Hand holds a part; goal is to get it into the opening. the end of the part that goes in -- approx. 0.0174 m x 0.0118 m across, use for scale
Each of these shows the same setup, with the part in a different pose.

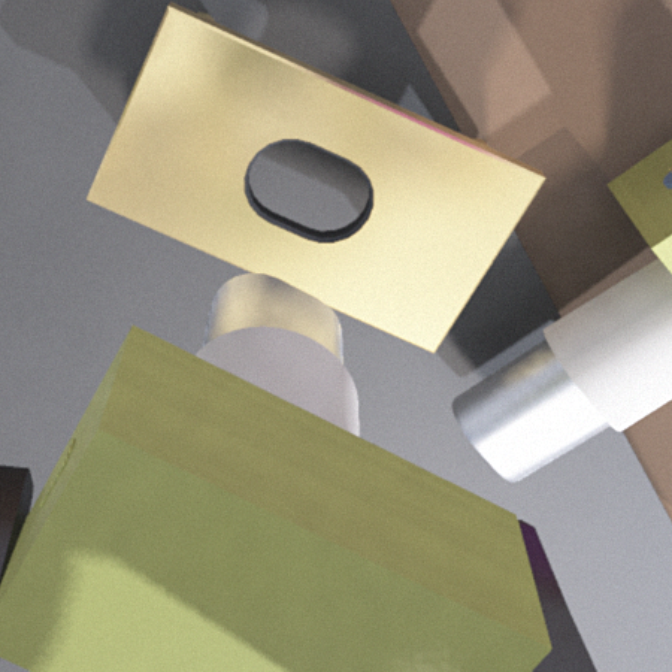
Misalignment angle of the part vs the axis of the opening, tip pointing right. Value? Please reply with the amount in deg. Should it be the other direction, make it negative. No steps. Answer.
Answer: 0

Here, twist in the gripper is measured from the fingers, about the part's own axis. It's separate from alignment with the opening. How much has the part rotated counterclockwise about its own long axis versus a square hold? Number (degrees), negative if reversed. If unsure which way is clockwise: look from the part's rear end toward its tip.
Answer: -24

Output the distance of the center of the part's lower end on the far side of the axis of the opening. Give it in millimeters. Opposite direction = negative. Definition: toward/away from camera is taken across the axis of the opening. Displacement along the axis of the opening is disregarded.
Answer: +7.7
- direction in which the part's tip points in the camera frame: [0.13, -0.42, 0.90]

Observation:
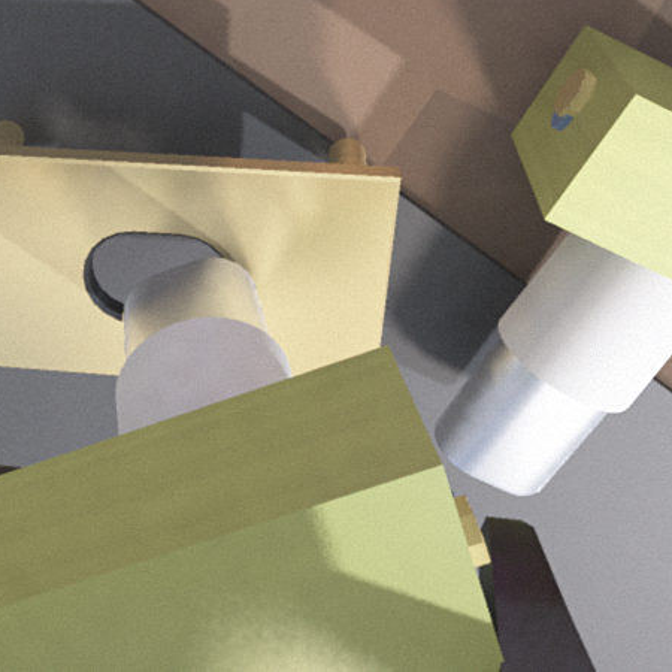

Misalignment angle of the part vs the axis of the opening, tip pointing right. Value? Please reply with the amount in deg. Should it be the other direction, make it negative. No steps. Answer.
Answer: -10

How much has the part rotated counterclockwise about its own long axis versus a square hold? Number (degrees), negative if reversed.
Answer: +22

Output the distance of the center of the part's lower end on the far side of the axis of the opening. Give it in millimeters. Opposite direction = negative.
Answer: +0.7
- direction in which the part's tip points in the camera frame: [-0.06, -0.47, 0.88]

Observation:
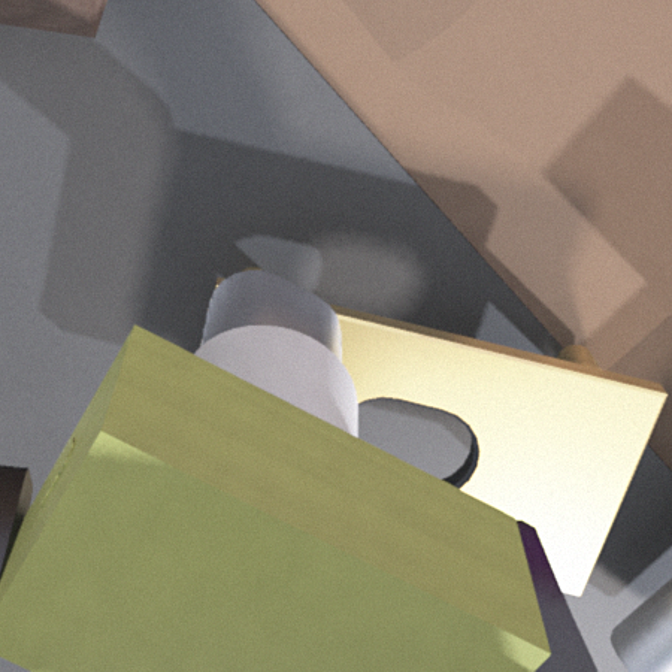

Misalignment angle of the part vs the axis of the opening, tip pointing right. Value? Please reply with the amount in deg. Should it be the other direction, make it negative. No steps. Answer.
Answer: +1

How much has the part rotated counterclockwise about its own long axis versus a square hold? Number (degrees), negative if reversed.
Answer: -25

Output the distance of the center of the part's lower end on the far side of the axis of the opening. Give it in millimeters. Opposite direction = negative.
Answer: -20.6
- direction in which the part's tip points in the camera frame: [0.13, -0.43, 0.90]

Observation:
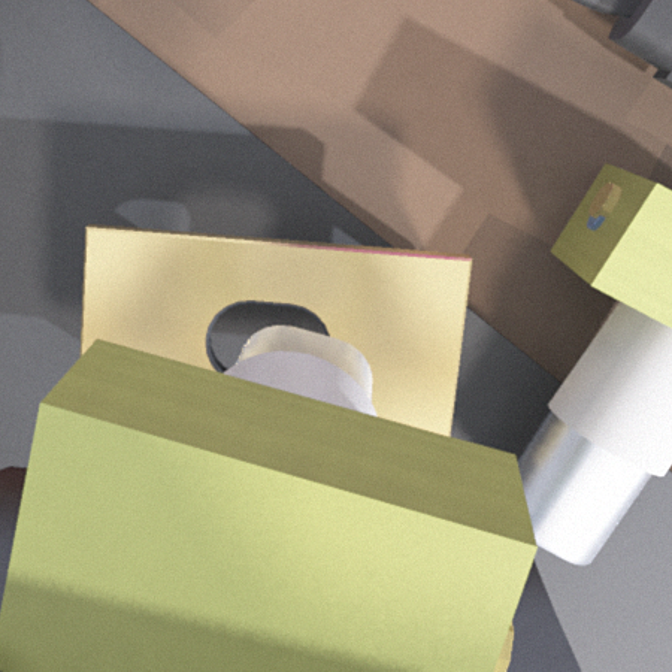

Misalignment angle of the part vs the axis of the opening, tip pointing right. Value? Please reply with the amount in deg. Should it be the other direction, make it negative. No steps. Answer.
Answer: +6

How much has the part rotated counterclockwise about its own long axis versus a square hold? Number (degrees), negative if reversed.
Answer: -9

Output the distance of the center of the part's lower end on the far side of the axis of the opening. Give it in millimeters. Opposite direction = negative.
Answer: -4.3
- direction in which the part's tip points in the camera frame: [0.21, -0.24, 0.95]

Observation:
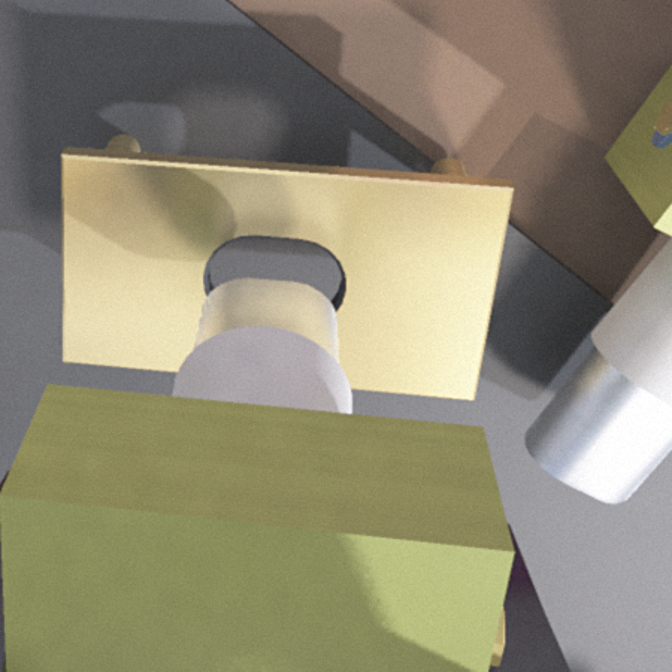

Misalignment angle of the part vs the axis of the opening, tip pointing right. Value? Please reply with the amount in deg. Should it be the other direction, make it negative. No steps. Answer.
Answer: 0

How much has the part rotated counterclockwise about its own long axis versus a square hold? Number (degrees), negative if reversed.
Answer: 0

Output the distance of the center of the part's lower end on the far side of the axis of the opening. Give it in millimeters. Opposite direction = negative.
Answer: 0.0
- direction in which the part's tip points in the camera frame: [0.13, -0.42, 0.90]

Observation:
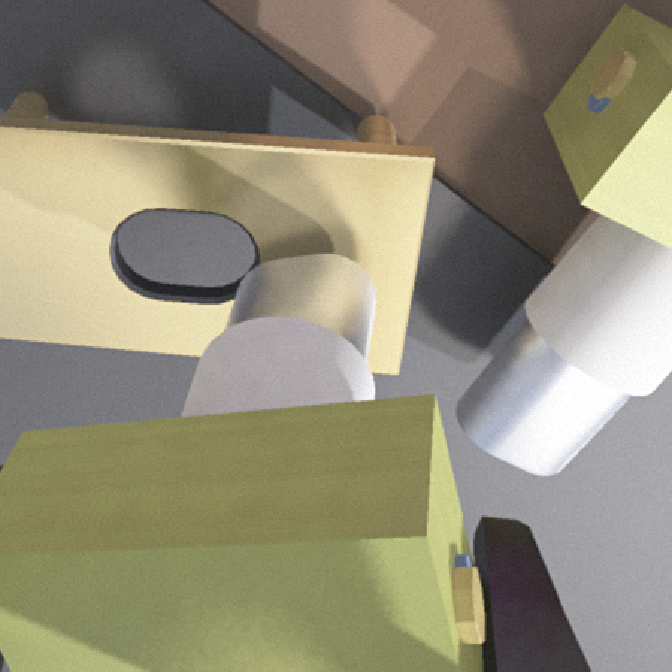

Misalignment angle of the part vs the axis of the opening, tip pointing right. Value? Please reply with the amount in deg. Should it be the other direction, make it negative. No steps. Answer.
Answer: +7

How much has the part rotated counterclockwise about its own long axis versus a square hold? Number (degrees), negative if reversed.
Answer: +19

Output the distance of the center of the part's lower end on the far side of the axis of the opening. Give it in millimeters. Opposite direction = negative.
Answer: +1.5
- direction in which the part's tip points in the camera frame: [0.25, -0.51, 0.83]

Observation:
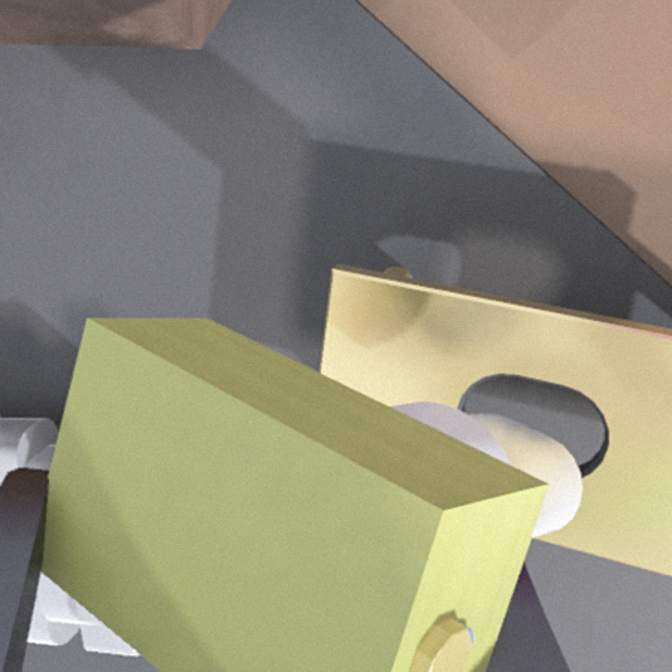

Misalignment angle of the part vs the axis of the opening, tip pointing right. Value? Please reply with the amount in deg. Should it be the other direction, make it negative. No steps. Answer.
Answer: +22

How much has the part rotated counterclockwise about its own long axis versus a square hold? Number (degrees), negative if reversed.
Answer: -13

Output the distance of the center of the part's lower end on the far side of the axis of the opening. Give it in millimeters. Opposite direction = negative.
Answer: -0.3
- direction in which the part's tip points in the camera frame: [0.70, 0.03, 0.72]

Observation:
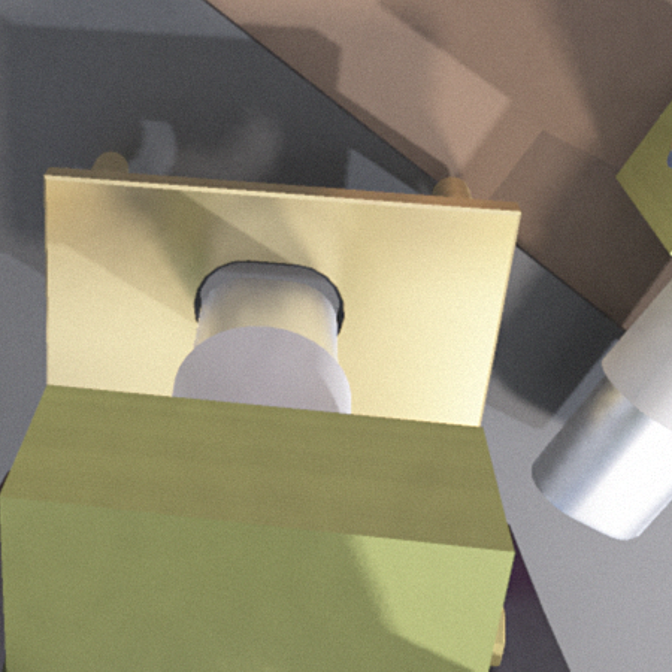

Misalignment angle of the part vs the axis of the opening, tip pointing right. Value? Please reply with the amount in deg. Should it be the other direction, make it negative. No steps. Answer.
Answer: 0

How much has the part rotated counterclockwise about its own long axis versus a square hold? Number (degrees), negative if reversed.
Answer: 0

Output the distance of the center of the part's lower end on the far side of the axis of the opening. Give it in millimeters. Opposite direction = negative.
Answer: 0.0
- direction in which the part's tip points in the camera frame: [0.13, -0.43, 0.90]
